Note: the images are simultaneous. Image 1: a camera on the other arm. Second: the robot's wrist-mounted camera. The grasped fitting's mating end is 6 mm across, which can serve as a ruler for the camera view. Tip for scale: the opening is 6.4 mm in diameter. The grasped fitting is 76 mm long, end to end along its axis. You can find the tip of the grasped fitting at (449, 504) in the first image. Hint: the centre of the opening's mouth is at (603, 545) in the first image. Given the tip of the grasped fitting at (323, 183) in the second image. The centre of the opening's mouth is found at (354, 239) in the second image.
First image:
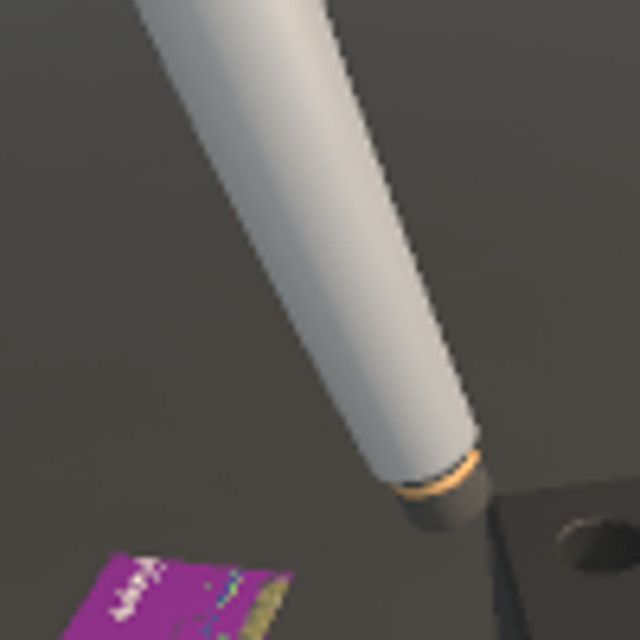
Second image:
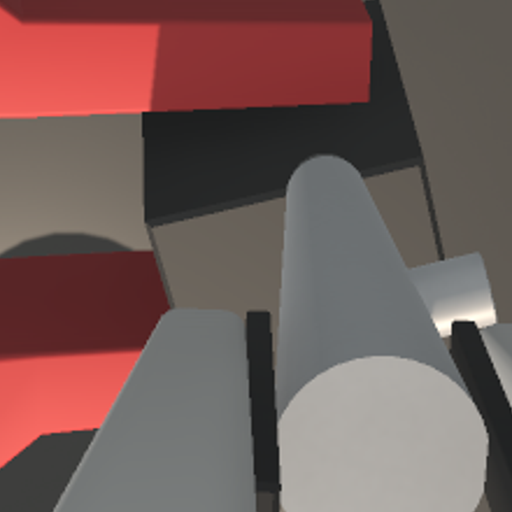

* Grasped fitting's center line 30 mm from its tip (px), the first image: (271, 101)
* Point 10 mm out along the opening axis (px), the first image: (600, 426)
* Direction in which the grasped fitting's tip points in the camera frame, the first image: [0.27, 0.85, 0.45]
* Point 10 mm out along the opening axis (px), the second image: (364, 291)
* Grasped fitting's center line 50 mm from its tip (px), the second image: (354, 333)
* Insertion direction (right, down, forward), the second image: [-0.03, -0.53, 0.85]
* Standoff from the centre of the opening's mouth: 6.2 mm
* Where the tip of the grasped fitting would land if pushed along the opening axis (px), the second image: (318, 153)
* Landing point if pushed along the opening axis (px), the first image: (456, 576)

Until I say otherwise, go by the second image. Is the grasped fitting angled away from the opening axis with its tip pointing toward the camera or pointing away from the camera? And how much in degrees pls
Away, 16°

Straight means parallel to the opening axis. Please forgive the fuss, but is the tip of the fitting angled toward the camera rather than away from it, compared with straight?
No

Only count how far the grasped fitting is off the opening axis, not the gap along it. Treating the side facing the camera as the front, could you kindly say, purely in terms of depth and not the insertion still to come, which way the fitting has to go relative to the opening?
Toward the back

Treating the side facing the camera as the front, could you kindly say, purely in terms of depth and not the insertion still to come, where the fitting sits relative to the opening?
In front of it

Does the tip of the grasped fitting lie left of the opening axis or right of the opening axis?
Left

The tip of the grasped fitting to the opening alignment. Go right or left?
Right

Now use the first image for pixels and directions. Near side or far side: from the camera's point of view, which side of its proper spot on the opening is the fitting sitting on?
Near side

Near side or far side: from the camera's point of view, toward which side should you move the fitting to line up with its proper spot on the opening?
Far side
